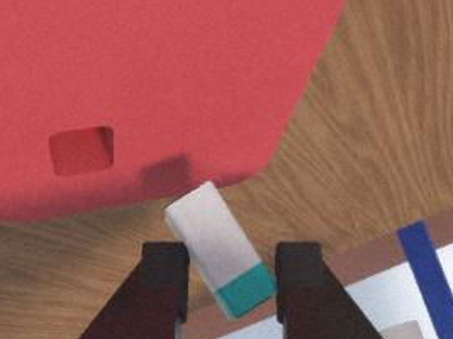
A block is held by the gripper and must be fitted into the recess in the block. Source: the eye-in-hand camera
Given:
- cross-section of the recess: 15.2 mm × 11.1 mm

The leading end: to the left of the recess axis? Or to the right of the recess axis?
right
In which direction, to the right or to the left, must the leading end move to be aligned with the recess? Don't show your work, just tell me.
left
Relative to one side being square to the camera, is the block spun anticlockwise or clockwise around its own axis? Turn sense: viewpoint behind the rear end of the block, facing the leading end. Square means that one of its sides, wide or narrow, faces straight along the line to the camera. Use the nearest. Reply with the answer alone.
clockwise
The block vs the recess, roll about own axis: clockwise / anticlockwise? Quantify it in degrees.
anticlockwise, 10°
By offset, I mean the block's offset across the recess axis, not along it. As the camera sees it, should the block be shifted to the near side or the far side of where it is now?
the near side
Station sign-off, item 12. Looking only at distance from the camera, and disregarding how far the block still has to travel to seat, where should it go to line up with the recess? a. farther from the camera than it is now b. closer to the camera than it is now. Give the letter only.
b
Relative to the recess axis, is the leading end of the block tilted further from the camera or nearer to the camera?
nearer
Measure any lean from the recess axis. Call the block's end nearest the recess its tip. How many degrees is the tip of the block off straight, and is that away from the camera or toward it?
14°, toward the camera
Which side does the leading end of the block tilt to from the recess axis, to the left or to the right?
left
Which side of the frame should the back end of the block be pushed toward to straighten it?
Left
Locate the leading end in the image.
(186, 200)
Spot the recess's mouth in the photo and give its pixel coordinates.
(82, 152)
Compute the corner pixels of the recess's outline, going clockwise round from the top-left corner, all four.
(46, 133), (113, 124), (113, 168), (55, 178)
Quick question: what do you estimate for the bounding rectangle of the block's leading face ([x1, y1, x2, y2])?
[164, 177, 211, 219]
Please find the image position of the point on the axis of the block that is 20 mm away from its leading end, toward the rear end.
(241, 286)
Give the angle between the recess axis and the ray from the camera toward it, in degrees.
60°
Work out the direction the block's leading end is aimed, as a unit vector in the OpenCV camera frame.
[-0.54, -0.84, -0.03]
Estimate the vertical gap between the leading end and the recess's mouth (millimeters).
10 mm
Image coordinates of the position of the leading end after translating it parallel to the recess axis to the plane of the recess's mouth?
(173, 155)
